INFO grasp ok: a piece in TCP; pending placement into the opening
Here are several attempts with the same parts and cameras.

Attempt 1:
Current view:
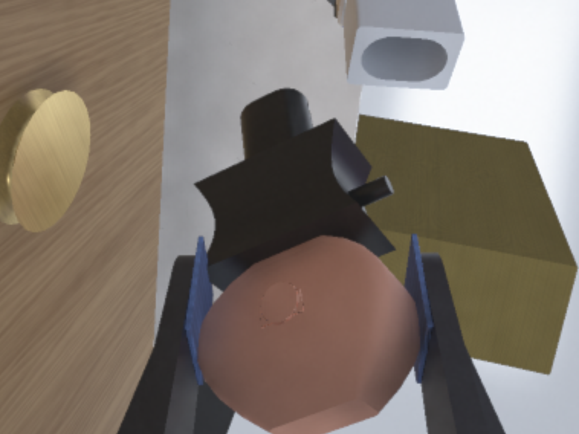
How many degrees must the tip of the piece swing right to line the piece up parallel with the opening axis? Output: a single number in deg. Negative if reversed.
9

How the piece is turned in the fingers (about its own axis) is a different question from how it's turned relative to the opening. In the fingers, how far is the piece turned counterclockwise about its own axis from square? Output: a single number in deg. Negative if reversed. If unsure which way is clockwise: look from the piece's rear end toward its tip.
27

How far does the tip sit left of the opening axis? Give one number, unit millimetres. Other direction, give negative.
32.3

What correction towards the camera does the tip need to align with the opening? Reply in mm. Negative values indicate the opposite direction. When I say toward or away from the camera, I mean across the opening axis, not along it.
13.1
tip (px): (273, 109)
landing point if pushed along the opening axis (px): (273, 104)

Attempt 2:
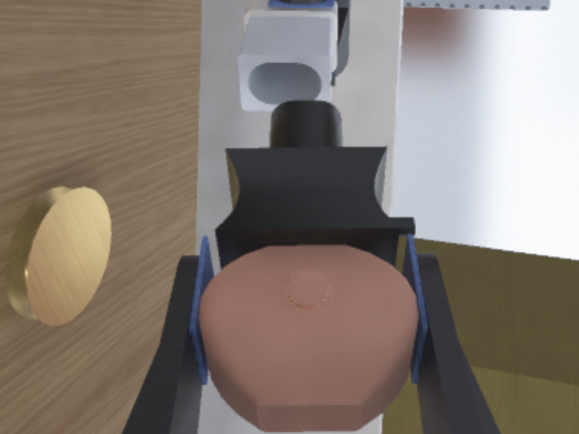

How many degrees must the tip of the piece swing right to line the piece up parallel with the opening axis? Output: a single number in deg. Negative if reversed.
4

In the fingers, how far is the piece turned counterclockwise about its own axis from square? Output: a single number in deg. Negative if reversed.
0

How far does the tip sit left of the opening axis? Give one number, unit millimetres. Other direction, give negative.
-6.6

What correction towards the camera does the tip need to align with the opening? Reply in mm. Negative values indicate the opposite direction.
-0.7
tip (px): (305, 116)
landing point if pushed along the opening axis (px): (308, 85)

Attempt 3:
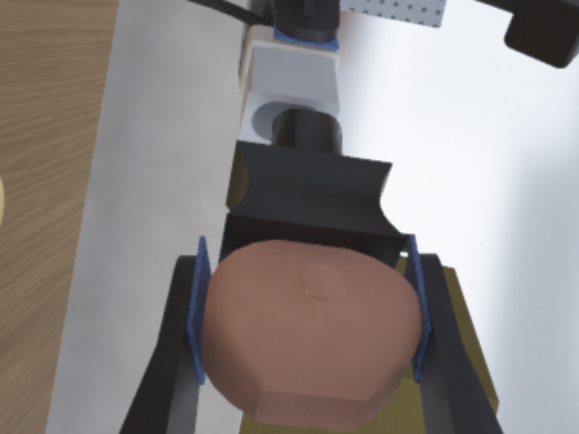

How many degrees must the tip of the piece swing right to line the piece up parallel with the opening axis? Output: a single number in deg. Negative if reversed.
-1

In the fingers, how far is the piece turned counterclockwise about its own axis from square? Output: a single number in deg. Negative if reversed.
-12

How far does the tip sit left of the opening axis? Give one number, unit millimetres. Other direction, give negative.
-4.8

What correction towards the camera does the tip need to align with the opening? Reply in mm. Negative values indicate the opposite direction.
-5.1
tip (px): (306, 126)
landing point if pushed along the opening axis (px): (306, 108)

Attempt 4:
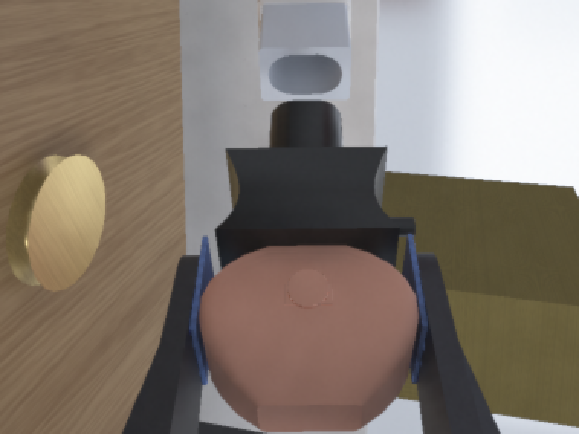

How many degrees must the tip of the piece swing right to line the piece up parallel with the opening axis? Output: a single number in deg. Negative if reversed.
0

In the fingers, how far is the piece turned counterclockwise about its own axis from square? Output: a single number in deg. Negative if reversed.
0

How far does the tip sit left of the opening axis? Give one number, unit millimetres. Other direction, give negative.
0.0

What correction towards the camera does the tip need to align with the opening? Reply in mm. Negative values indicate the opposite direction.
0.0
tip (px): (305, 116)
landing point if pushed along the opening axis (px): (305, 75)

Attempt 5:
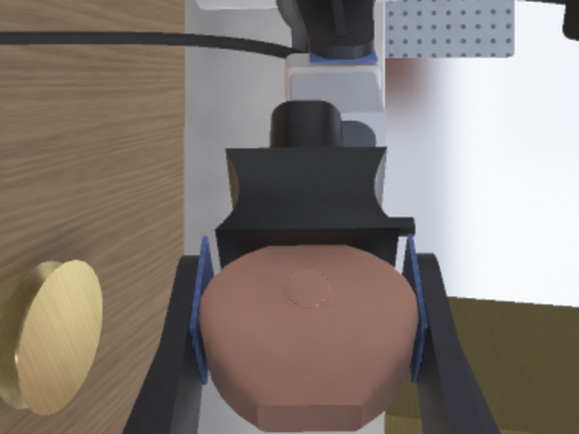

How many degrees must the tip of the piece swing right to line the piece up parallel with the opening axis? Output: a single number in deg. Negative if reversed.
-1

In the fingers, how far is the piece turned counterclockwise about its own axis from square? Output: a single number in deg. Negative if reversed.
0

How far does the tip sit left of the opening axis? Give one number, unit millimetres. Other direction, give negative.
7.7

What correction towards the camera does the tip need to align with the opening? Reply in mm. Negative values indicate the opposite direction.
-9.6
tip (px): (305, 116)
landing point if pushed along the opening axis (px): (305, 114)

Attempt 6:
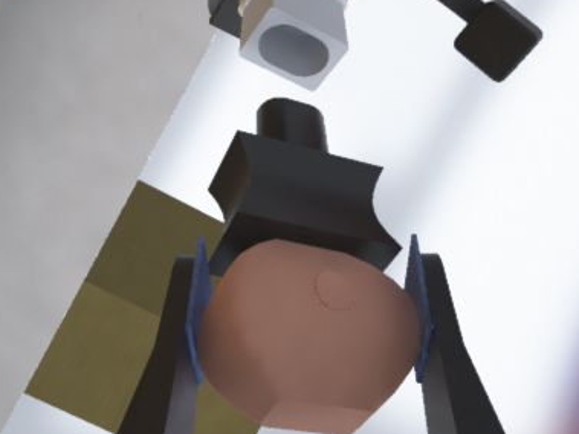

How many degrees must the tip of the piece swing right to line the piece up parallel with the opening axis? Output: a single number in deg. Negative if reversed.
3

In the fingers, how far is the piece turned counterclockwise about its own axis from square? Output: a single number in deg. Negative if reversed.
-24

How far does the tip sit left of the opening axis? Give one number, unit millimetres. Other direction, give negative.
1.2

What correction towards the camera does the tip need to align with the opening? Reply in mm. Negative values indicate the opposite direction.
6.8
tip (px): (289, 116)
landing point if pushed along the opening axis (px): (289, 71)
